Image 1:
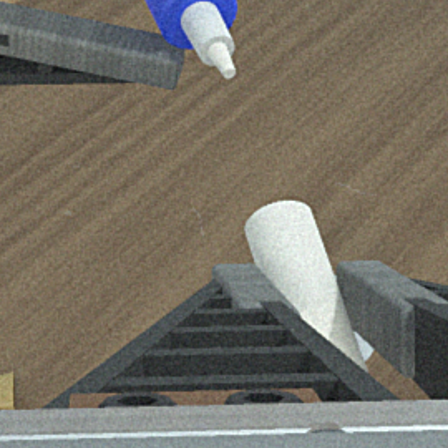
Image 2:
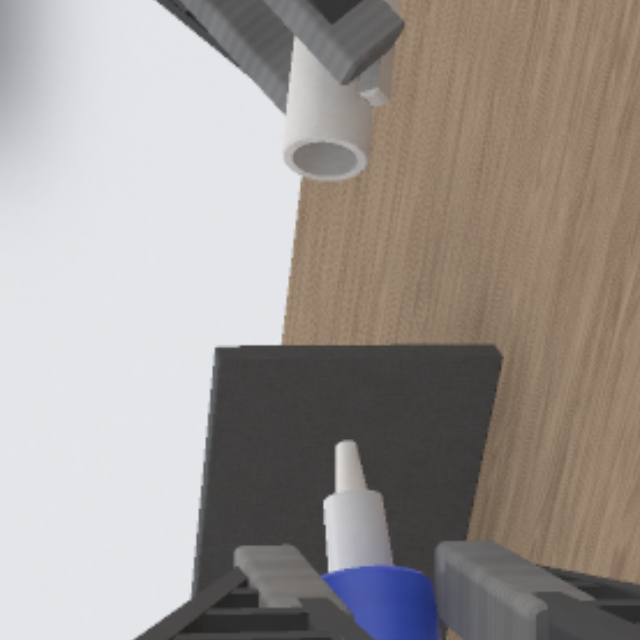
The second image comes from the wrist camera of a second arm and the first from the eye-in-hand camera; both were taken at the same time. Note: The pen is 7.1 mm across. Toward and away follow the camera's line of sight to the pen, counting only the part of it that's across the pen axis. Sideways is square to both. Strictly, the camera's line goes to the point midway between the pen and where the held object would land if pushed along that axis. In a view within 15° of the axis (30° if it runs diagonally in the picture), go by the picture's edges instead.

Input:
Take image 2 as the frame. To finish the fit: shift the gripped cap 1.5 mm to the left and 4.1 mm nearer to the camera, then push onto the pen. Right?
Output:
Not yet. That move goes the wrong way. Swing the gripped cap's back end 11° to the left, pivoting on its leading end. Shift the gripped cap 1.5 mm to the left and 4.1 mm further from the camera. Then push it straight on.
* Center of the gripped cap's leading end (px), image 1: [277, 219]
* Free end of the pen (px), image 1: [229, 73]
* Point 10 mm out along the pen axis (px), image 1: [249, 110]
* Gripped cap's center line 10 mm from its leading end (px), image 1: [296, 275]
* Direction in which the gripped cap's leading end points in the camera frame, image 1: [-0.19, -0.80, 0.56]
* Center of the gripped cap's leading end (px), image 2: [324, 159]
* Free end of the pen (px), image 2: [346, 444]
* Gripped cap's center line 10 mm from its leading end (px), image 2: [332, 87]
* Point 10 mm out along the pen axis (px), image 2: [336, 364]
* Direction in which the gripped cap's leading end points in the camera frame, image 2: [-0.13, 0.92, -0.36]
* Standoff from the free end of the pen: 34.8 mm
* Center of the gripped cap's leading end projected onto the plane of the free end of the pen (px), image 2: [357, 428]
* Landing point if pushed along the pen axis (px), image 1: [205, 79]

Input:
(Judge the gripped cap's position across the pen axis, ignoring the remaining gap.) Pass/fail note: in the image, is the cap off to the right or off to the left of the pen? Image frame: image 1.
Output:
Off to the left

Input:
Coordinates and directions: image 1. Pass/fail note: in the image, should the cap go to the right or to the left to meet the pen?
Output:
To the right
